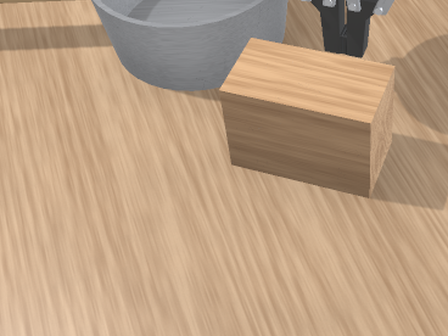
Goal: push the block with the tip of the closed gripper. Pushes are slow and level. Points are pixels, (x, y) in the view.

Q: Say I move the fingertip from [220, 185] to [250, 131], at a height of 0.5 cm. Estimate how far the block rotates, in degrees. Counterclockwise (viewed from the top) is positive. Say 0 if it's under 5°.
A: -33
